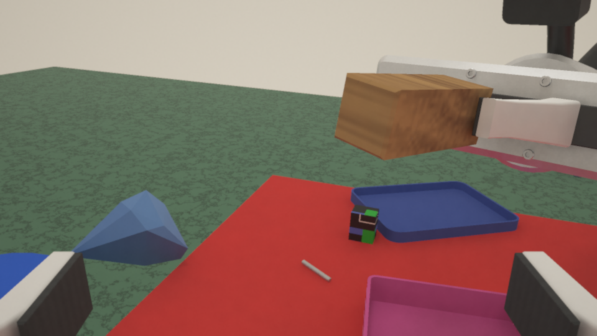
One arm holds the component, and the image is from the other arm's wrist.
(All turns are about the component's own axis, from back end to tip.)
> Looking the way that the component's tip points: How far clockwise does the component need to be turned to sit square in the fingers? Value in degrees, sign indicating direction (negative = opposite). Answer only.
7.4

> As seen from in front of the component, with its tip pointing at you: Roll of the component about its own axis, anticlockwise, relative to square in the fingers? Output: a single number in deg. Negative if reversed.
-7.4

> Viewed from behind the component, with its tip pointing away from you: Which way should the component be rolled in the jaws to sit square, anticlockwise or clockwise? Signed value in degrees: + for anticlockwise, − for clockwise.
-7.4
